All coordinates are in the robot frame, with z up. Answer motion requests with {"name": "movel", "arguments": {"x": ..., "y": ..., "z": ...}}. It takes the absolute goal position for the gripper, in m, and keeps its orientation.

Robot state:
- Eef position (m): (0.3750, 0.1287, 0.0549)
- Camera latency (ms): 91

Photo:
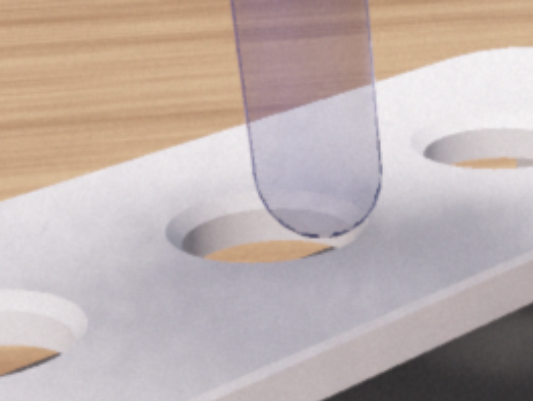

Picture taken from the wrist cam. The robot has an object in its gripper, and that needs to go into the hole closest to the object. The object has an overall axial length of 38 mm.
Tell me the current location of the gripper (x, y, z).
(0.3750, 0.1287, 0.0549)
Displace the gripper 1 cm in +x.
{"name": "movel", "arguments": {"x": 0.3850, "y": 0.1287, "z": 0.0549}}
